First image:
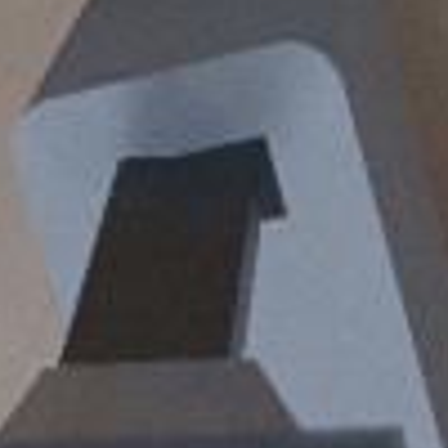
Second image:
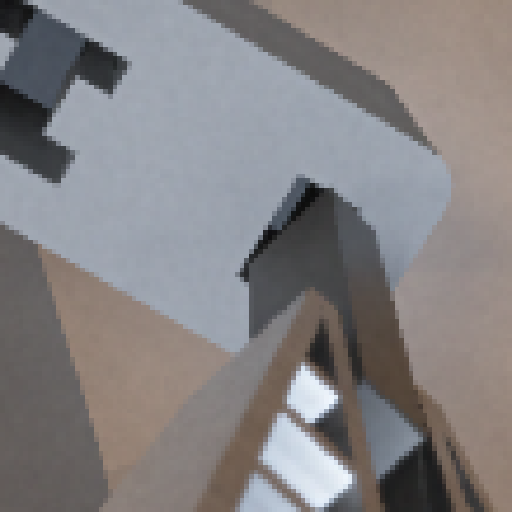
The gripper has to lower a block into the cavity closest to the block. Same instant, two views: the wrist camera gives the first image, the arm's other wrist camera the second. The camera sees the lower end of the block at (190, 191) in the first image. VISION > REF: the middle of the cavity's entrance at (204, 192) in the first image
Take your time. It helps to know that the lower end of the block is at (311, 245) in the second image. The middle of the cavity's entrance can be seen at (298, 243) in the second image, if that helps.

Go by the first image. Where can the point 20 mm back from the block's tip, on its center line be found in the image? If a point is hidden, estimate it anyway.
(173, 270)
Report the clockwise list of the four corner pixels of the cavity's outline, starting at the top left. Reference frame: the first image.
(121, 168), (264, 134), (288, 216), (146, 248)
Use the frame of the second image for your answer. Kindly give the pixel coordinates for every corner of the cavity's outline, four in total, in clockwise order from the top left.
(299, 173), (361, 210), (297, 311), (236, 276)
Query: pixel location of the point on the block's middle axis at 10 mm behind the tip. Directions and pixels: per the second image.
(314, 266)
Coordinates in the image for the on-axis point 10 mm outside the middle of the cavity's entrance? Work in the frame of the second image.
(304, 263)
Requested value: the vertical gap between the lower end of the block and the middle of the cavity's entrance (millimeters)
2.1
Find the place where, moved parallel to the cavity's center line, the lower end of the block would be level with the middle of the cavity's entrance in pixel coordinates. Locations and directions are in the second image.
(310, 241)
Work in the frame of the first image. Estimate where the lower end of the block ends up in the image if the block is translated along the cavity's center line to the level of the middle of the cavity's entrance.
(192, 184)
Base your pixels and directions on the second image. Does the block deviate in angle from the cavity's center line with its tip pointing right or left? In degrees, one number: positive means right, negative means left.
2
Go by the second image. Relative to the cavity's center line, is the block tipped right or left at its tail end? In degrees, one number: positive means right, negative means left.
-2
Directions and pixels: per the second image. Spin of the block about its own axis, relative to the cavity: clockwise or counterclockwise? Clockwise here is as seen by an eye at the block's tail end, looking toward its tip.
clockwise
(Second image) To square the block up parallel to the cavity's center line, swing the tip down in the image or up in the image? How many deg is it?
0 degrees
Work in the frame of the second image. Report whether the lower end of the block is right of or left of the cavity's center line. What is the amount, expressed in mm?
1.5 mm right
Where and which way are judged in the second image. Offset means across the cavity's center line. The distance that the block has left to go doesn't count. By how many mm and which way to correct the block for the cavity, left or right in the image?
1.5 mm left
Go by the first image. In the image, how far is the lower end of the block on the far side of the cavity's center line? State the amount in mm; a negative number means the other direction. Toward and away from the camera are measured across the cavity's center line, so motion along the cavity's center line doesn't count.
-0.5
